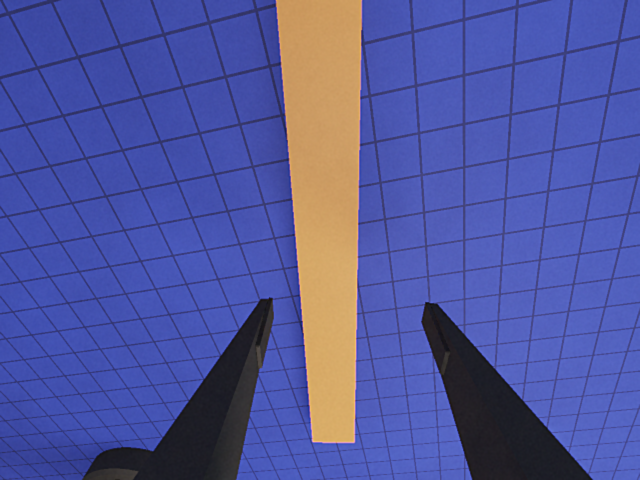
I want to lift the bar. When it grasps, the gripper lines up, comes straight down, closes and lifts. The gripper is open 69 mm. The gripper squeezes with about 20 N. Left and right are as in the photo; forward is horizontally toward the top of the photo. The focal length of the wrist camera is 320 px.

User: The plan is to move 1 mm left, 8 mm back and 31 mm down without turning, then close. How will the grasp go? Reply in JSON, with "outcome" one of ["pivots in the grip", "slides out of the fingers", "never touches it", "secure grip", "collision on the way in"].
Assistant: {"outcome": "secure grip"}

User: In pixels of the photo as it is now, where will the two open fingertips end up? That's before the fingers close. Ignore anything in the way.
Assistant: [281, 283] and [404, 286]
